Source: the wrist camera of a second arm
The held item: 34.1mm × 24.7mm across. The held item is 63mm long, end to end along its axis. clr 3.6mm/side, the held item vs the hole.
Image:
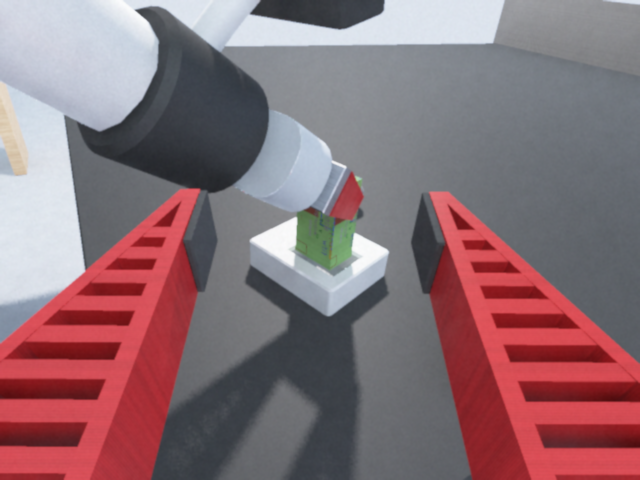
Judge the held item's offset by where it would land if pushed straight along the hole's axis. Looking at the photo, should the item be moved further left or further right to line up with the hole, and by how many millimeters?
Further right, 1.7 mm
